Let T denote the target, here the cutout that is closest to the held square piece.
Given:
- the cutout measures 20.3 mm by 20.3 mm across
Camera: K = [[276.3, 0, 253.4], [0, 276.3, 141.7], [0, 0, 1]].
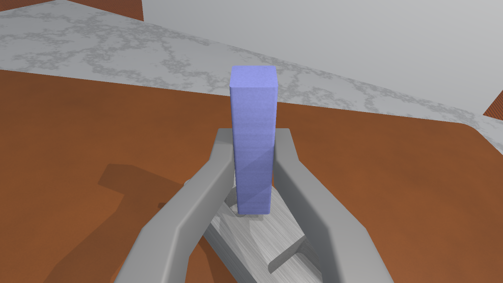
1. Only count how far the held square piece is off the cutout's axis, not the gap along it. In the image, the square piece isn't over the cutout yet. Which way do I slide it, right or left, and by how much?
Left, 7.3 mm
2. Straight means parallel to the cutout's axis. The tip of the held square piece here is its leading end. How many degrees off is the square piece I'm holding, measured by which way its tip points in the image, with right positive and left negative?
8°
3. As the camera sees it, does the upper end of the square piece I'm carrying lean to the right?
No
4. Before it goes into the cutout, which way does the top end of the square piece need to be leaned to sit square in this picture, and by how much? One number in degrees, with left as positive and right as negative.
-8°
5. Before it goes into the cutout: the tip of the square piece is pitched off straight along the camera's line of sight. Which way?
Away from the lens
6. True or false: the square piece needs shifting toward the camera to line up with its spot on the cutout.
False
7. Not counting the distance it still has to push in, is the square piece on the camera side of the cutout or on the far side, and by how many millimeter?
On the camera side, 5.4 mm.
